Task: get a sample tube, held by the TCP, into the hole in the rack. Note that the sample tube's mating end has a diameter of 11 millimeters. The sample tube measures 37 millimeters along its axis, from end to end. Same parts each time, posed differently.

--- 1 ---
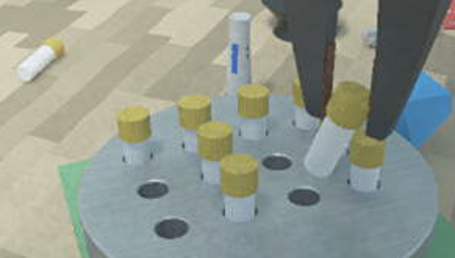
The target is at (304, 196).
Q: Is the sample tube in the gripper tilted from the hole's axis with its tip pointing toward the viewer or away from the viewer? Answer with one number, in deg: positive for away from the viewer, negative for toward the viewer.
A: +13
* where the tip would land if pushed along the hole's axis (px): (315, 200)

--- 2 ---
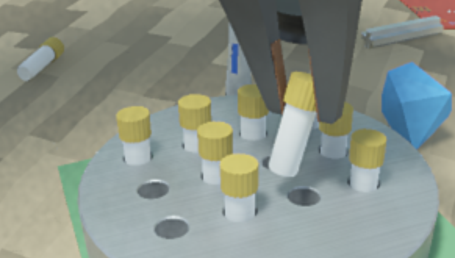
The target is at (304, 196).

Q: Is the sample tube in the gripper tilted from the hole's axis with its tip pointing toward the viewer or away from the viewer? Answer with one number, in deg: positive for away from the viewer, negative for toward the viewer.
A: -11
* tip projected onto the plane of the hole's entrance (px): (281, 196)

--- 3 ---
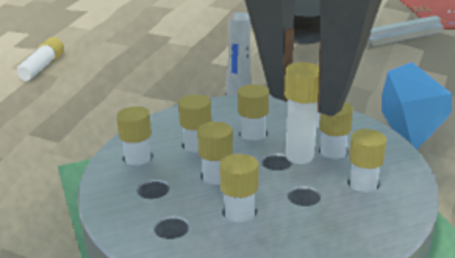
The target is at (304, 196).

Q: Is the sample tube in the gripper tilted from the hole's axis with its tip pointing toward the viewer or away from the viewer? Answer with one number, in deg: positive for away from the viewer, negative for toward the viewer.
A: +1
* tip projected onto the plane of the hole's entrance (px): (298, 182)

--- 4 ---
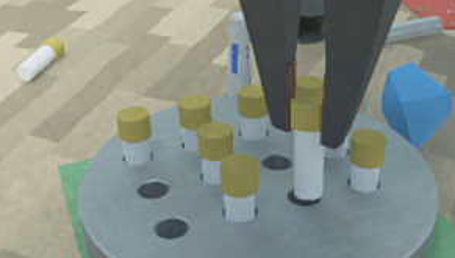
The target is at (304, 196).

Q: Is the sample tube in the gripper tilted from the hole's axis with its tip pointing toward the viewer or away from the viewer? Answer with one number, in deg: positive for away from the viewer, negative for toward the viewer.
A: -14
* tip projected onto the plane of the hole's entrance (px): (307, 197)

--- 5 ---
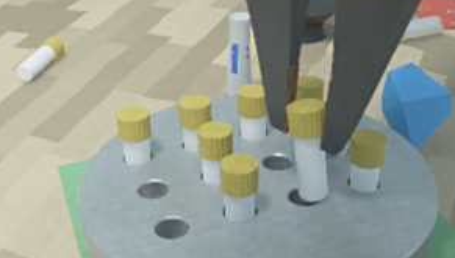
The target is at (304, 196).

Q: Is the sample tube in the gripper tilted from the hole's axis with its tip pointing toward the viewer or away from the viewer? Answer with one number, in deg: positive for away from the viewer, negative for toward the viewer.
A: -4
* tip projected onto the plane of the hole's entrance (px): (313, 197)
